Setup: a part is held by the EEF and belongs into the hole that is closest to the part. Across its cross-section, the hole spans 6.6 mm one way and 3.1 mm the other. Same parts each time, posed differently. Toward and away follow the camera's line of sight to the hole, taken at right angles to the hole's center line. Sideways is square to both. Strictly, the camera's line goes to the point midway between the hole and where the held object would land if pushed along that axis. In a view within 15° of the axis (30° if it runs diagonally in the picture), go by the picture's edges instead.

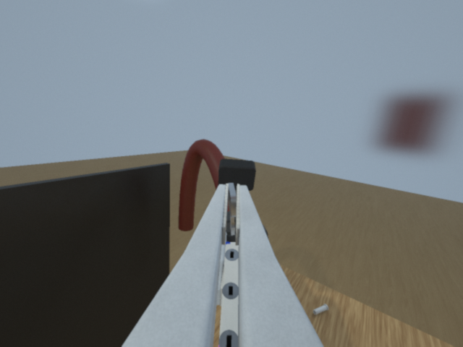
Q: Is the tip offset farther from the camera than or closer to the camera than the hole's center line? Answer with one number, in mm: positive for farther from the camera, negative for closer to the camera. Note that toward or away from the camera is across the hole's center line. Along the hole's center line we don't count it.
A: -1
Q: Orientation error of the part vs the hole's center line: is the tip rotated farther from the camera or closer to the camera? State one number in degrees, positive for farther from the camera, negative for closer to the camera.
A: 0
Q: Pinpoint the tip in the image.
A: (232,234)
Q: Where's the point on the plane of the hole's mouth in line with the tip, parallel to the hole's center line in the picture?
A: (231,256)
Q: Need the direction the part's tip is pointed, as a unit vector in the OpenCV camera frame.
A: [0.02, 0.86, 0.52]

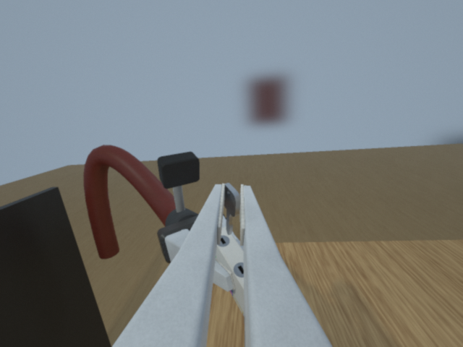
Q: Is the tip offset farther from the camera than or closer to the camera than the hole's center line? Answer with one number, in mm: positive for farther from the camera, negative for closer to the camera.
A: -8
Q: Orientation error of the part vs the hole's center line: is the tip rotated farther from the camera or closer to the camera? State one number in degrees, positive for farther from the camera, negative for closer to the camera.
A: -1
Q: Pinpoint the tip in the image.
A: (229,233)
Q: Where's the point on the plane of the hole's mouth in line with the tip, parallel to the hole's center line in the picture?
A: (228,249)
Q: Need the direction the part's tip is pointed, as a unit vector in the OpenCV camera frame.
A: [-0.03, 0.85, 0.52]

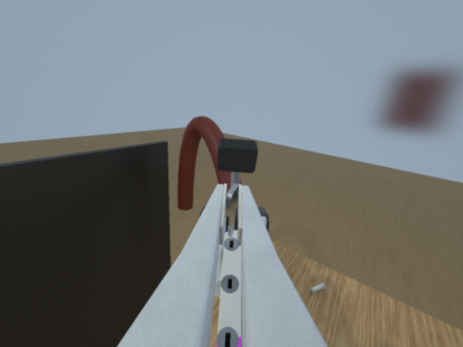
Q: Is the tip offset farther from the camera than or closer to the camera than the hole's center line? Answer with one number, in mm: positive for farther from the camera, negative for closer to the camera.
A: 1
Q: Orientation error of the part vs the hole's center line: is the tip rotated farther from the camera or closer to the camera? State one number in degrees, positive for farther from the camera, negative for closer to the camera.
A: -9
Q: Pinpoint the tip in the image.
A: (230,235)
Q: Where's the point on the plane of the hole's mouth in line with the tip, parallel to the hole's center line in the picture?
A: (230,242)
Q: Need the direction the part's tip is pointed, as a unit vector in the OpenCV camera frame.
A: [-0.06, 0.88, 0.47]

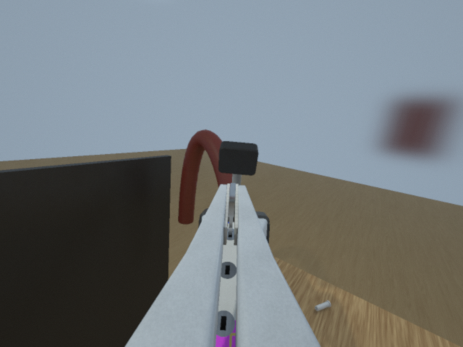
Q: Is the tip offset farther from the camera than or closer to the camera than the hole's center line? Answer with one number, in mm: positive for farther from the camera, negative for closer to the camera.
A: 0
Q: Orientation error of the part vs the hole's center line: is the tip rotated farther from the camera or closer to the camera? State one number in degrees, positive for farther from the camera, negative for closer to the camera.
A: 0
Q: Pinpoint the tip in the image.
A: (230,233)
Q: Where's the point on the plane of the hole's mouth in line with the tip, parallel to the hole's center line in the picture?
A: (230,234)
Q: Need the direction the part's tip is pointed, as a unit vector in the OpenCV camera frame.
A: [-0.04, 0.85, 0.52]

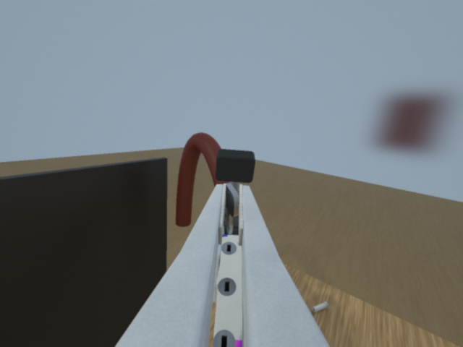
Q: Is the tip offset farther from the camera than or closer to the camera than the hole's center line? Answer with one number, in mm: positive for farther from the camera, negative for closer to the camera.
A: 5
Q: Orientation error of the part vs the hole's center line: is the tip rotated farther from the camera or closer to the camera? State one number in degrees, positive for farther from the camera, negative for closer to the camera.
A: 0
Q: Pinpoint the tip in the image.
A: (229,233)
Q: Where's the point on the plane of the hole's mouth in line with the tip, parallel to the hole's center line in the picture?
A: (229,242)
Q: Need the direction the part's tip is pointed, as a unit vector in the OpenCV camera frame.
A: [-0.03, 0.85, 0.53]

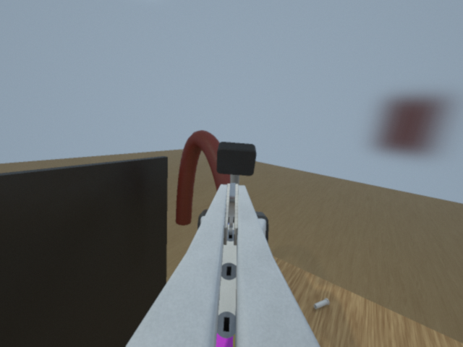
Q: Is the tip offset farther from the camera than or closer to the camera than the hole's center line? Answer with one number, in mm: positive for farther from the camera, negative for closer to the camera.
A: 0
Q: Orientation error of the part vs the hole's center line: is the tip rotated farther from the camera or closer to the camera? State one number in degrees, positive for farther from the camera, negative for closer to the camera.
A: 0
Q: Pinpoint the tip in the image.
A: (230,234)
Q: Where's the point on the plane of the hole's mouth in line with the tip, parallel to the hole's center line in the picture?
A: (230,235)
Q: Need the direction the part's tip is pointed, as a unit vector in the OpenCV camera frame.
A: [-0.03, 0.85, 0.52]

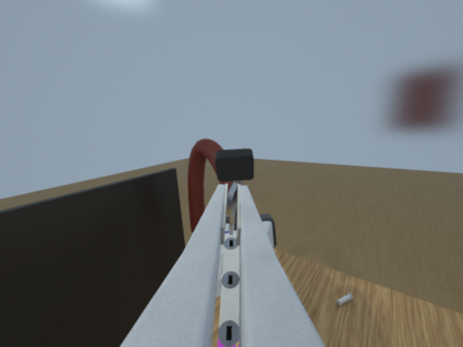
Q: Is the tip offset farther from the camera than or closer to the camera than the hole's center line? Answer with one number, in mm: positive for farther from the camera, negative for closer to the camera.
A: 1
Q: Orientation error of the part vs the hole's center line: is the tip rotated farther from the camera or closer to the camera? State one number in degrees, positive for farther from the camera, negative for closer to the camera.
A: 1
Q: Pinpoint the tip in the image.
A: (231,234)
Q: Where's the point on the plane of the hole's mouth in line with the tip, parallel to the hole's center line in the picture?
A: (232,242)
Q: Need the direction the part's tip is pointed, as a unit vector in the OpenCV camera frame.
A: [-0.03, 0.85, 0.52]

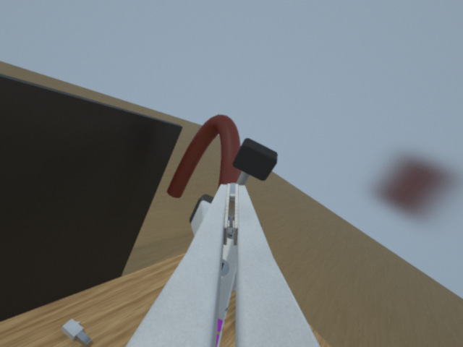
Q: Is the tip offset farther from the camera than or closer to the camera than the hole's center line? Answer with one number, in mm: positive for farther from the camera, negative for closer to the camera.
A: -2
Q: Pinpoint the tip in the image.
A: (230,234)
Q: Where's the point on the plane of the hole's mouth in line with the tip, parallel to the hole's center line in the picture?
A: (230,234)
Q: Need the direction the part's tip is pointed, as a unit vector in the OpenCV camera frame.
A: [-0.03, 0.85, 0.52]
